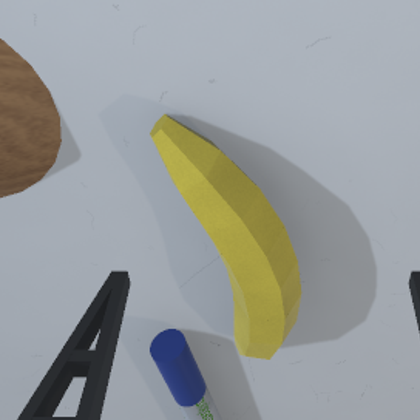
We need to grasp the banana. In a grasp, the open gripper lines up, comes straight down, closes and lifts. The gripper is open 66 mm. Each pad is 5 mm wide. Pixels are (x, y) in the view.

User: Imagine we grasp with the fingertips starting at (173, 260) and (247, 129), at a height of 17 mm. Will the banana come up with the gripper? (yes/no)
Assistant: no
